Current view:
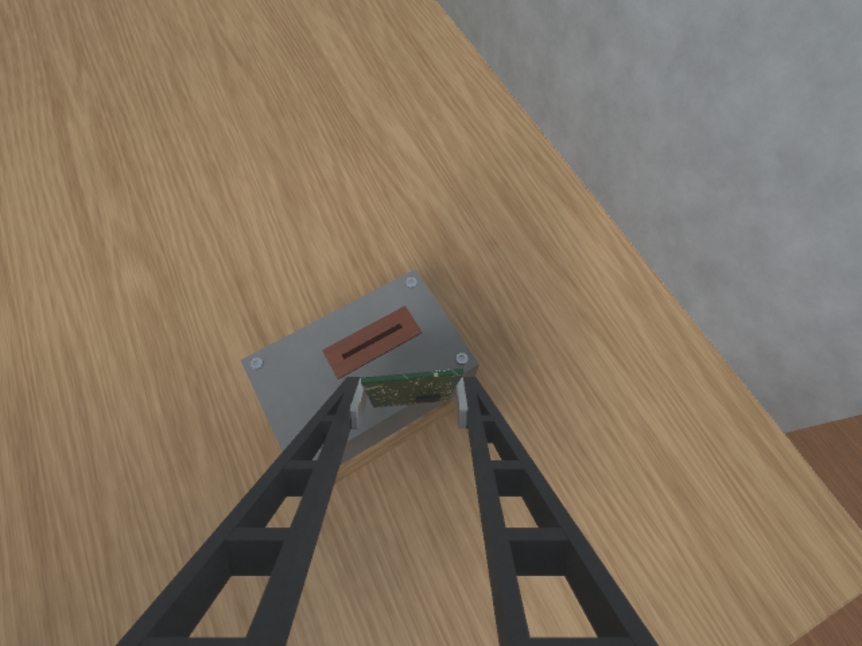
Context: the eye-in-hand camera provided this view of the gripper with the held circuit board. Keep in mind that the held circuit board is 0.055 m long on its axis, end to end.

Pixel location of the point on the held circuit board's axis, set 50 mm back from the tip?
(412,378)
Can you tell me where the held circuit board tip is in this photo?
(410,402)
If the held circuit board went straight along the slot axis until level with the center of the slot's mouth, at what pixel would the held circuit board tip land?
(411,409)
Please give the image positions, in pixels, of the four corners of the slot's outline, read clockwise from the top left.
(342,354), (399,323), (402,327), (344,358)
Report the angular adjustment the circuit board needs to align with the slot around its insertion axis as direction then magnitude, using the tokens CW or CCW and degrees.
CCW 25
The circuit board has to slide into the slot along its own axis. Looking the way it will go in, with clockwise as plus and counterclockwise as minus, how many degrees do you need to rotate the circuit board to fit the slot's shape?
-25°
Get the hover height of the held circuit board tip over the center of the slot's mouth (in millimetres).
11.6 mm
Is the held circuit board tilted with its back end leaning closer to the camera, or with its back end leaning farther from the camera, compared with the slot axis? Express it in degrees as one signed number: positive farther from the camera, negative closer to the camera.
-6
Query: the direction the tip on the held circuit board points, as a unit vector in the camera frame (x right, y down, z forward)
[-0.05, 0.30, 0.95]
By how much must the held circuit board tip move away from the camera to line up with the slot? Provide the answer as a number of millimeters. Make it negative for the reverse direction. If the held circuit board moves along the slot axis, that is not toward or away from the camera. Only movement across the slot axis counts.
+33.1
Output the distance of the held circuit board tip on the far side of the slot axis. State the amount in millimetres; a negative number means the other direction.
-33.1
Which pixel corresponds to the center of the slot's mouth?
(372,340)
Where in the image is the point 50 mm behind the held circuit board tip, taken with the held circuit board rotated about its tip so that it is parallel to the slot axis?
(403,361)
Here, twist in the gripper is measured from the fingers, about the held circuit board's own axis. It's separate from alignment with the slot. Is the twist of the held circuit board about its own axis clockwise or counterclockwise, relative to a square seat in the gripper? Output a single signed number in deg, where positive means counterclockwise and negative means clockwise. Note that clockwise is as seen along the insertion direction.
+6
